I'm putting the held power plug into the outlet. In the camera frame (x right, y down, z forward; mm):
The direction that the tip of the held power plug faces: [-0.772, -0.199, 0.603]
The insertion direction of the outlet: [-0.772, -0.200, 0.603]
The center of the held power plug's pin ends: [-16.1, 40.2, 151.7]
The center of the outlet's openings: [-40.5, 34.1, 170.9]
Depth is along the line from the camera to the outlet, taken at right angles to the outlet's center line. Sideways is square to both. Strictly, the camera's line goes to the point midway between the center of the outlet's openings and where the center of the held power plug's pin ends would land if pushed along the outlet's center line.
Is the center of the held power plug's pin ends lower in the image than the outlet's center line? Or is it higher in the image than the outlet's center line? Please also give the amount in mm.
Higher, 0.2 mm

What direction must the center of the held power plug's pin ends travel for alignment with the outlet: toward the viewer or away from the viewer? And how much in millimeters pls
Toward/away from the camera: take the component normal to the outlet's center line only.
Away, 0.1 mm

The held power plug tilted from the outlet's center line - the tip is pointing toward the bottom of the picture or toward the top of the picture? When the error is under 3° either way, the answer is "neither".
neither
